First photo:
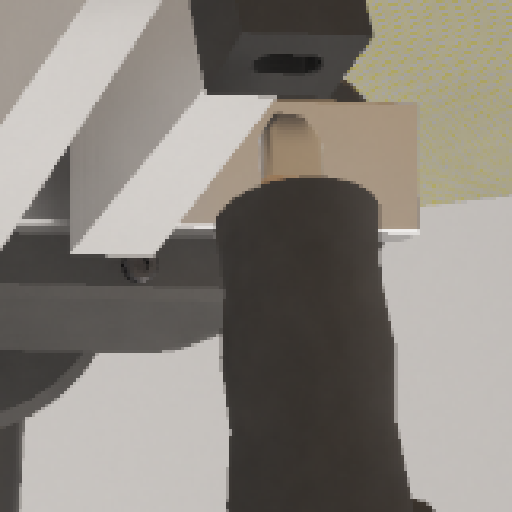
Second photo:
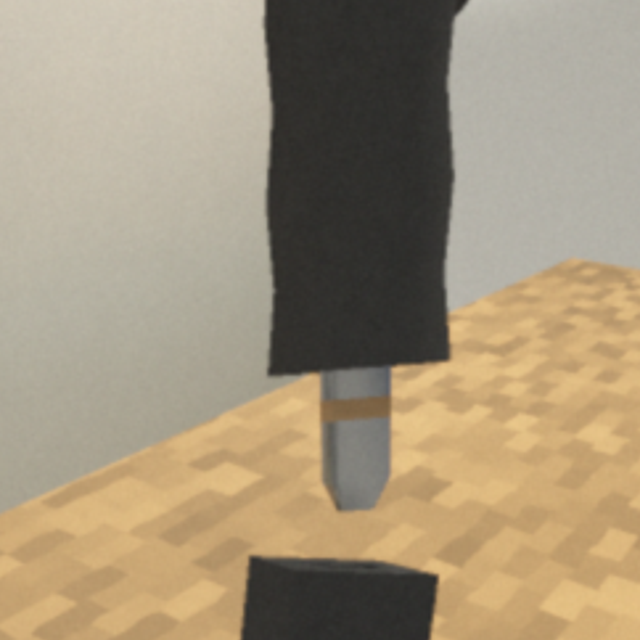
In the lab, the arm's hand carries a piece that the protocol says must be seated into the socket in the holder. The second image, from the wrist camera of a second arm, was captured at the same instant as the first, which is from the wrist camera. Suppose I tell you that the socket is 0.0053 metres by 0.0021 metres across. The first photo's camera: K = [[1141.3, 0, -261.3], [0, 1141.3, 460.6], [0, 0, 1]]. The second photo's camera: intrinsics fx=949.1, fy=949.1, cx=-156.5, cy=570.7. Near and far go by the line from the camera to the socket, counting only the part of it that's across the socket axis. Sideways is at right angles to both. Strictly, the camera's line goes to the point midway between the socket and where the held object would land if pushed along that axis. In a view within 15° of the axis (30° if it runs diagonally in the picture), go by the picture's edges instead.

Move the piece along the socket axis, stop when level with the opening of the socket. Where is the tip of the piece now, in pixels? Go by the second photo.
(348, 567)
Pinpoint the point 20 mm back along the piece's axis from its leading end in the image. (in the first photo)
(304, 341)
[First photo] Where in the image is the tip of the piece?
(288, 118)
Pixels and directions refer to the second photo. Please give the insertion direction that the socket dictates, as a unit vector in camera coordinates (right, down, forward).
[-0.04, 0.99, 0.16]
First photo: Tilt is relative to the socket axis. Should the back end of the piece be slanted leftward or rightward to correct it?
It should be slanted rightward.
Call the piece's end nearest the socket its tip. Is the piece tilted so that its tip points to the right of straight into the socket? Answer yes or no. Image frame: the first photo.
yes
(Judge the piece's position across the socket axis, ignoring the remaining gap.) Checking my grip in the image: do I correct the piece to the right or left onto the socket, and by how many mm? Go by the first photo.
Right, 0.7 mm
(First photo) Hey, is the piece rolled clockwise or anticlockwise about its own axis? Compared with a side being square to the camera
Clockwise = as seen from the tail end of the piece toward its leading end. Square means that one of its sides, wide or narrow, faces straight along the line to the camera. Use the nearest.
Clockwise
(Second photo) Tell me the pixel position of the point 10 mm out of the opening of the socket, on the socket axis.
(357, 423)
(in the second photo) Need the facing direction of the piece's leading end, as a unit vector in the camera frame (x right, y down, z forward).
[0.08, 0.99, 0.15]
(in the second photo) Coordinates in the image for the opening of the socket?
(339, 564)
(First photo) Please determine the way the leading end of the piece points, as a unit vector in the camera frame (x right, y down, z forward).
[0.13, -0.91, 0.39]
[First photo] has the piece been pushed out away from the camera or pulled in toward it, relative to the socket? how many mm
pushed out away from the camera, 1.0 mm
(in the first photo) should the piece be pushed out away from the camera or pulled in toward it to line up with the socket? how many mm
pulled in toward the camera, 1.0 mm
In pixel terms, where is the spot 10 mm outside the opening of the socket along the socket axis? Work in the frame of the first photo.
(309, 172)
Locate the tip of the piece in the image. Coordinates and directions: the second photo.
(355, 510)
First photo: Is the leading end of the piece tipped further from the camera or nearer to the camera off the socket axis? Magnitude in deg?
4.0° further
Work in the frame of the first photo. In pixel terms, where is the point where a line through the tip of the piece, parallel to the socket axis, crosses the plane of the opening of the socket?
(279, 76)
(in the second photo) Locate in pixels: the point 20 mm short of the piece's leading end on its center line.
(356, 211)
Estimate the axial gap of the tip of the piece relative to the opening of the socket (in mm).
4.0
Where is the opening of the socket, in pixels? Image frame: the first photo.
(286, 66)
